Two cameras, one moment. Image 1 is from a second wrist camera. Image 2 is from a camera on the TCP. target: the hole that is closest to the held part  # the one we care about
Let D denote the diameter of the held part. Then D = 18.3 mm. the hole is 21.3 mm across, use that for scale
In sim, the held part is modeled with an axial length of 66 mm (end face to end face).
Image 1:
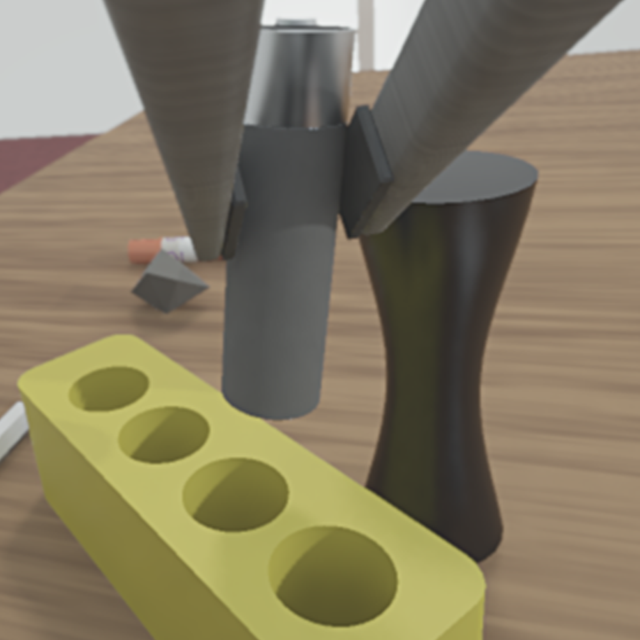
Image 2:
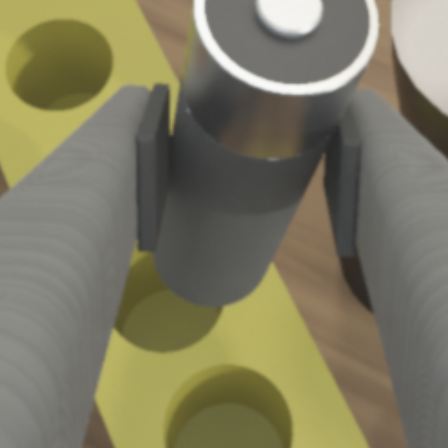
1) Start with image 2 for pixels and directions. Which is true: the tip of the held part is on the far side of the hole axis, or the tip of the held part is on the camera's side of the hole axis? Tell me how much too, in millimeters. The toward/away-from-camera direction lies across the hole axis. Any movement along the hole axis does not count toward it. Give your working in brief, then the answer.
Image 2: bottom at [211, 250], hole at [164, 292]
Image 1: bottom at [269, 394], hole at [235, 492]
Let g be the gap along the axis, d the offset away from image 2's camera, and s the offset to the right in image 2
s ≈ 8.4 mm
In image 2 it looks 4.8 mm out along the axis: 0.32 g + 0.95 d - 0.07 s = 4.8
In image 1 it looks 16.7 mm out along the axis: 0.75 g + 0.63 d + 0.19 s = 16.7
Solving: g = 21.4 mm, d = -1.6 mm
So: camera's side, 1.6 mm

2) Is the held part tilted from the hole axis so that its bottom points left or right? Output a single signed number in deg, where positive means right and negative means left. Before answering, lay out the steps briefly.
Bottom at [211, 250]
50 mm back along its center line: [263, 88]
If it were straight, that would be at [202, 88]
The difference has a component of 59.7 px right
At about 9.09 px/mm, that's 59.7 / 9.09 = 6.6 mm
Its top leans asin(6.6 / 50) = 8° that way, so its bottom points left
So: -8
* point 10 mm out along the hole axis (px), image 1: [230, 451]
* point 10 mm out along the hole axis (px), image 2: [161, 272]
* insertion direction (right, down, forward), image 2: [0.00, 0.47, 0.88]
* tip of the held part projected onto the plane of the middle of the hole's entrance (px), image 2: [213, 293]
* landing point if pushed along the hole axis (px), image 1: [277, 485]
